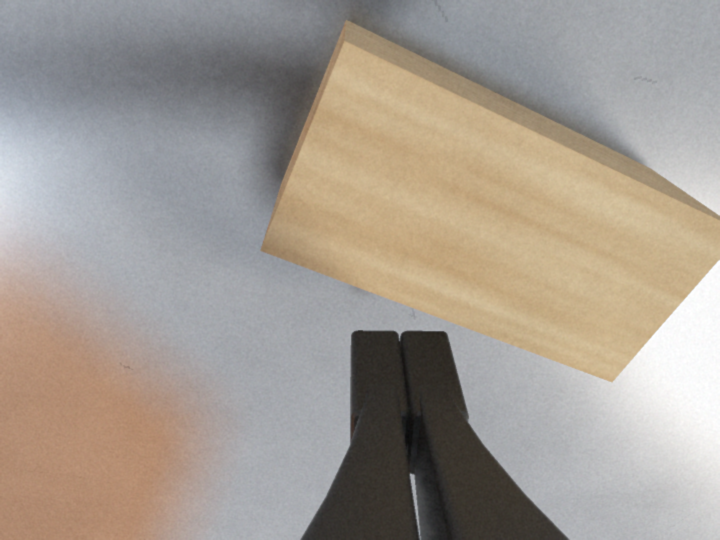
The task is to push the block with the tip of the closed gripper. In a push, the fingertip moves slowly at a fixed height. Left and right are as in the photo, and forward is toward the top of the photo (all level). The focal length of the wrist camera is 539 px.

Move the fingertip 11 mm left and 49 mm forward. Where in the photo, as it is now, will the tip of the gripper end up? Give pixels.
(338, 107)

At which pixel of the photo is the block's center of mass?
(481, 204)

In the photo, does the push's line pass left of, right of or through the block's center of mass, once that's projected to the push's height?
Left of it

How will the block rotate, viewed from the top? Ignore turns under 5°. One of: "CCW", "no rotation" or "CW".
CW

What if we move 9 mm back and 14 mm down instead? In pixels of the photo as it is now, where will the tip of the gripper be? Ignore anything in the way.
(391, 351)

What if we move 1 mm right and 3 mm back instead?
(403, 369)
